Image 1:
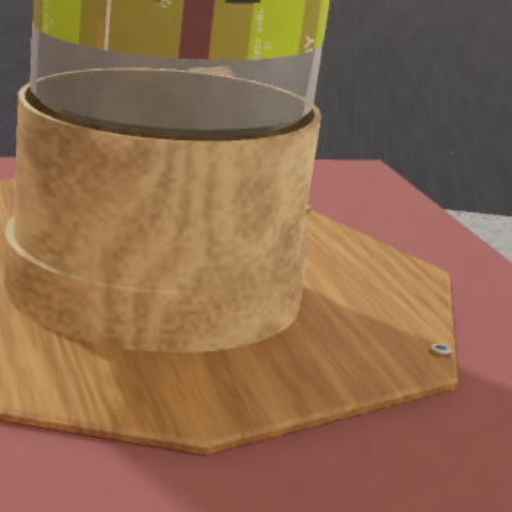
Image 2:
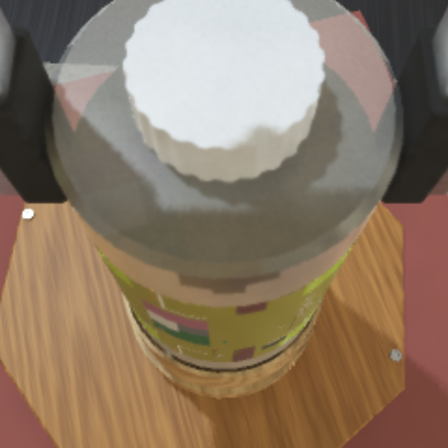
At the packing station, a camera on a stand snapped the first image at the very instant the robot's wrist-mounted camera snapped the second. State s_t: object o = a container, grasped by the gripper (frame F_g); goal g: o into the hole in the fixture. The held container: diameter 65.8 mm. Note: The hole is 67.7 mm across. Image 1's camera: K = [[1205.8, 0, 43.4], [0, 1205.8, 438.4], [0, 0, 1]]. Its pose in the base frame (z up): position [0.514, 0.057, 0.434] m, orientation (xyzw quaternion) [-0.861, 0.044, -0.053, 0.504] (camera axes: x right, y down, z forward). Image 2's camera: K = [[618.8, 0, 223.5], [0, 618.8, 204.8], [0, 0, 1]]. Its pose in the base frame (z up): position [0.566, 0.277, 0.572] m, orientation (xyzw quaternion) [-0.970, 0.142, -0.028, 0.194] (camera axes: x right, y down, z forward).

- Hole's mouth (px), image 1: (168, 101)
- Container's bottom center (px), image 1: (169, 100)
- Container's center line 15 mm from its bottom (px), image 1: (176, 34)
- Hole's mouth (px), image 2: (223, 271)
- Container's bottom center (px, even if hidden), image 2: (224, 271)
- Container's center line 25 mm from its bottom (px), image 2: (224, 248)
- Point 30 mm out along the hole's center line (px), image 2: (223, 243)
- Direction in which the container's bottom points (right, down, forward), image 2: [0.00, 0.38, 0.92]
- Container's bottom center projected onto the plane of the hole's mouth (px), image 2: (224, 272)
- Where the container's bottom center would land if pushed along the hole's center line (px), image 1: (169, 101)
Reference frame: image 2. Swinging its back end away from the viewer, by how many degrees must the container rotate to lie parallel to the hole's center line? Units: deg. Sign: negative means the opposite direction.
0.0
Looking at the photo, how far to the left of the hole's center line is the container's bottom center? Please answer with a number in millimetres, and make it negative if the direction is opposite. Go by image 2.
-0.2
